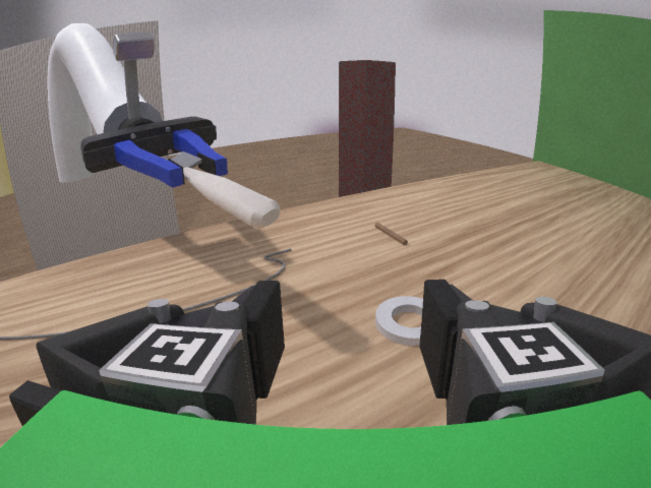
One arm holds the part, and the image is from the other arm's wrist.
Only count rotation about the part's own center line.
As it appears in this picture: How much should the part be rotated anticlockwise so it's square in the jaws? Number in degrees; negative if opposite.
-18
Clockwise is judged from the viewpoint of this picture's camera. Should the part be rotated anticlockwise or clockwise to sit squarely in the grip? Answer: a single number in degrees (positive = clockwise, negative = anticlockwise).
18
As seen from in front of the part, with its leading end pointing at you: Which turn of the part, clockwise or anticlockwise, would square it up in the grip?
Clockwise
